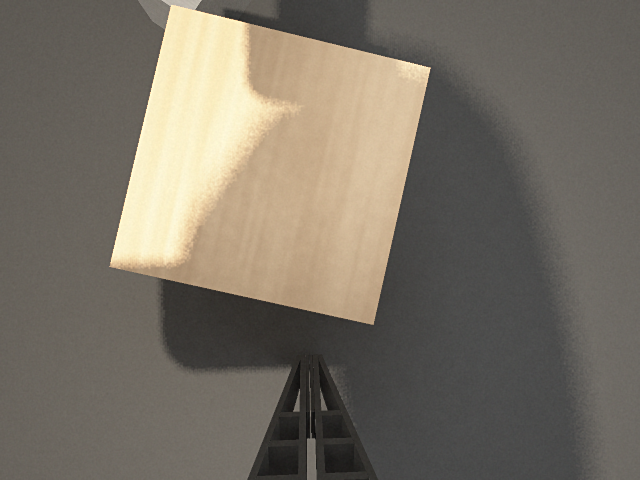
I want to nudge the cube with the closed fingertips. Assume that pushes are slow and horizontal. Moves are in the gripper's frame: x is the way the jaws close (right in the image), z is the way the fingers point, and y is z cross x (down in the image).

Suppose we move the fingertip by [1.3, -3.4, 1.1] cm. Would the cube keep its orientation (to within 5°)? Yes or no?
No
